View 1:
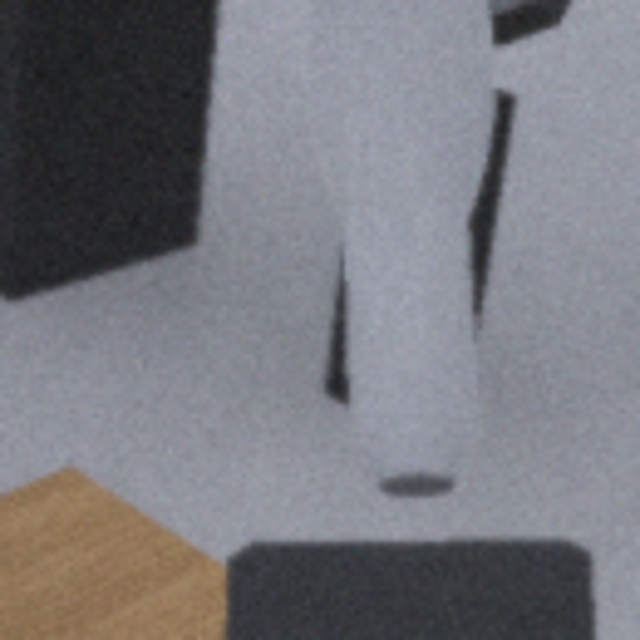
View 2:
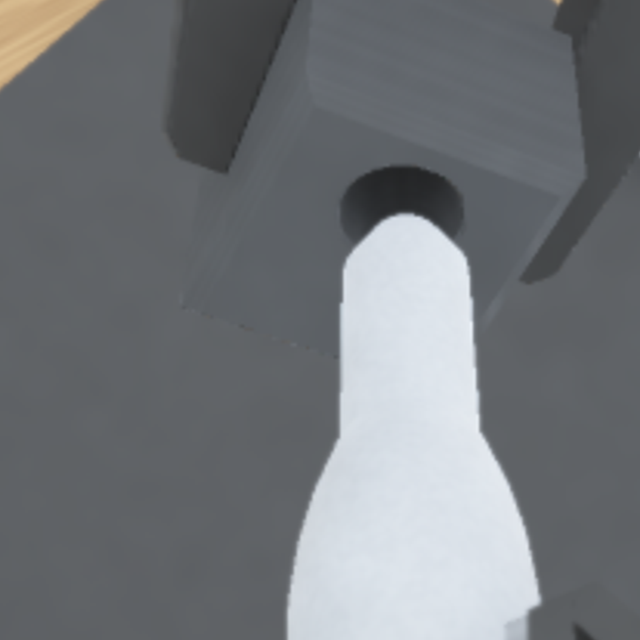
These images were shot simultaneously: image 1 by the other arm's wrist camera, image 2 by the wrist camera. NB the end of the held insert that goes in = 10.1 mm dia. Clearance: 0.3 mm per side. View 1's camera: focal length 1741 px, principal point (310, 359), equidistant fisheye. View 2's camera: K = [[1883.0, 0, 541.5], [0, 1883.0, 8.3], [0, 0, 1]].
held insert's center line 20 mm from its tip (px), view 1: (407, 250)

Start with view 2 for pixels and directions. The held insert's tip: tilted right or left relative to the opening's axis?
left

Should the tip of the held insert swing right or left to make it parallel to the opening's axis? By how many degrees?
right, 2°
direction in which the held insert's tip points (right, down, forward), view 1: [0.01, 0.92, -0.39]
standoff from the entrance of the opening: 6.1 mm
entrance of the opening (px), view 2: (401, 216)
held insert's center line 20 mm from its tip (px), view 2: (409, 421)

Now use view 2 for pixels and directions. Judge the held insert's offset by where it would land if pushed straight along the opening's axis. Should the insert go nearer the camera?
No

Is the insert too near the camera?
Yes
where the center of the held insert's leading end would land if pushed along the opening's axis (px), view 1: (418, 562)
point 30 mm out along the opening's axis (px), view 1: (403, 224)
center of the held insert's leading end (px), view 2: (405, 242)
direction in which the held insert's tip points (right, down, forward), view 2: [-0.08, -0.55, 0.83]
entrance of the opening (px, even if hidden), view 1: (409, 572)
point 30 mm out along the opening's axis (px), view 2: (395, 487)
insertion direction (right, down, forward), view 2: [-0.05, -0.56, 0.83]
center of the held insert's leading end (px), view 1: (417, 486)
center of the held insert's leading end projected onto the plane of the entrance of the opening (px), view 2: (406, 195)
